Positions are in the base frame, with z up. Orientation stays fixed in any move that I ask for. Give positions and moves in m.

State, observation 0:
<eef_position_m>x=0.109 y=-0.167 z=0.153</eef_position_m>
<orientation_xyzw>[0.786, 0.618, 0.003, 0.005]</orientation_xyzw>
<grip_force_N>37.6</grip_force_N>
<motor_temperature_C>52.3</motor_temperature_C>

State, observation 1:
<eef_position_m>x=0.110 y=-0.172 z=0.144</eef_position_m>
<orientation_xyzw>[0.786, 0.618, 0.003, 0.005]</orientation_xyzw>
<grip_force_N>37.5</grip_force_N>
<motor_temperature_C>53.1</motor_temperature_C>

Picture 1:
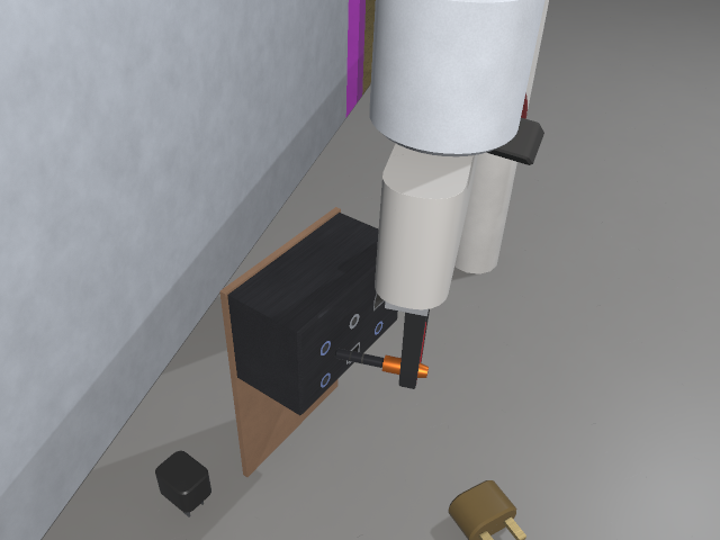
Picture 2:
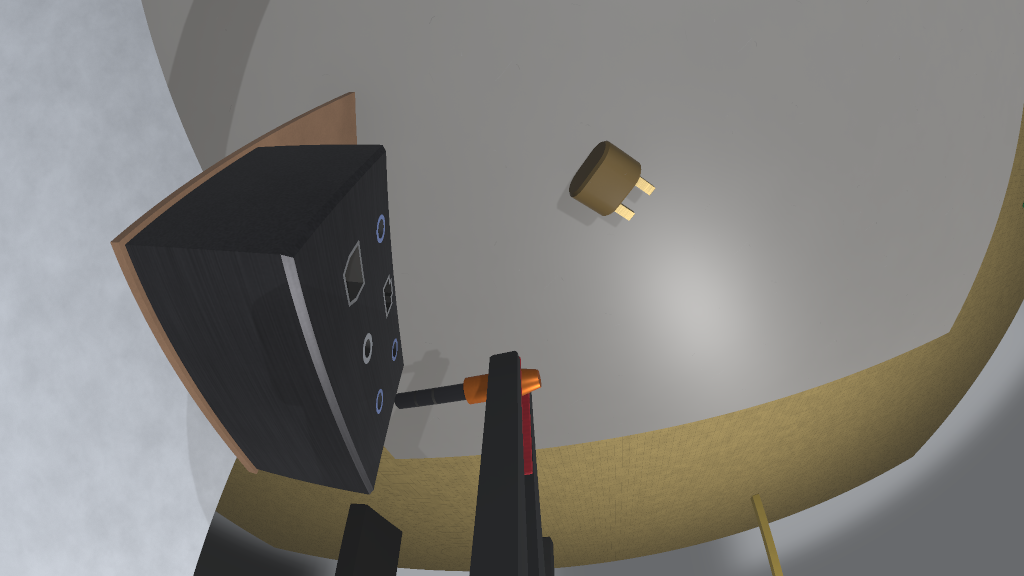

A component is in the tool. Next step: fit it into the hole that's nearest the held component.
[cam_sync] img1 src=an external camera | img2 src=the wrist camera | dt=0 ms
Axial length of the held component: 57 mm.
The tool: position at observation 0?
x=0.109 y=-0.167 z=0.153
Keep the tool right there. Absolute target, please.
x=0.110 y=-0.172 z=0.144
